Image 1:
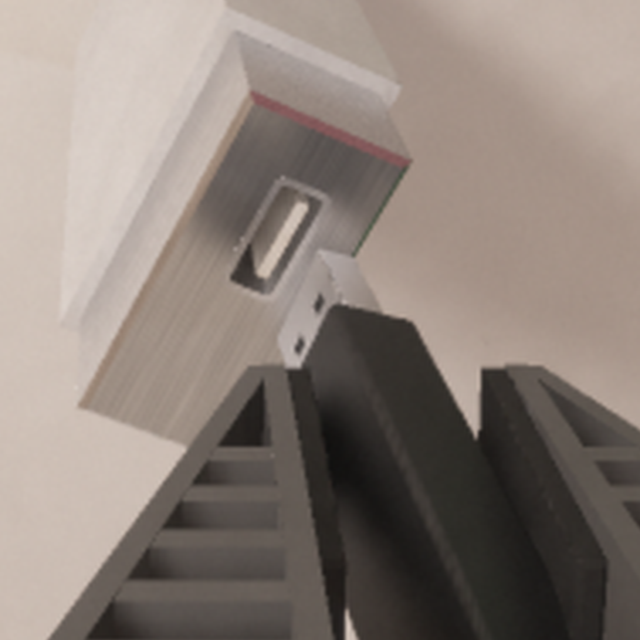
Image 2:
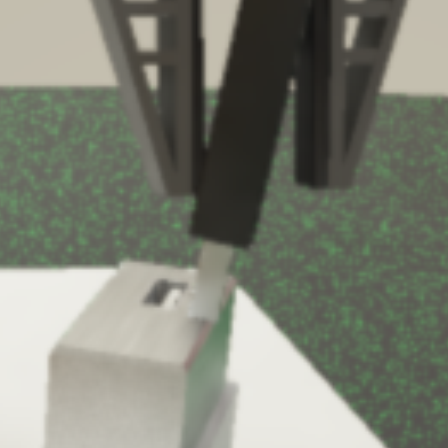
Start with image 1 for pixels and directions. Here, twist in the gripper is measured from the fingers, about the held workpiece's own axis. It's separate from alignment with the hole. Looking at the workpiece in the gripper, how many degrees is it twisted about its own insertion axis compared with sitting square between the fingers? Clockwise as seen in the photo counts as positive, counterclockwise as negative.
21°
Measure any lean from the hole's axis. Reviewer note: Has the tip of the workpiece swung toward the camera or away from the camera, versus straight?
The tip has swung 4° toward the camera.
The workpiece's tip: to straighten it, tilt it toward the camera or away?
Away, by 4°.
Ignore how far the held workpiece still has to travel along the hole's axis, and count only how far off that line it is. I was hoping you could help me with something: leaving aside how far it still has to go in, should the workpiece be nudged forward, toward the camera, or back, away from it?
forward
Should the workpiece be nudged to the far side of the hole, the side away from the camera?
No
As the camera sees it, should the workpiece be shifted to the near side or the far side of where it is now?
the near side
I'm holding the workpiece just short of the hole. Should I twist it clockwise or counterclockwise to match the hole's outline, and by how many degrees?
Clockwise, 6 degrees.
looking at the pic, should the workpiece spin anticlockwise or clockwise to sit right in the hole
clockwise
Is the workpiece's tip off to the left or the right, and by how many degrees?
The left, 5°
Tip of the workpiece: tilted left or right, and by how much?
Left by 5°
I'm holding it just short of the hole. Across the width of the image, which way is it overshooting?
To the right.
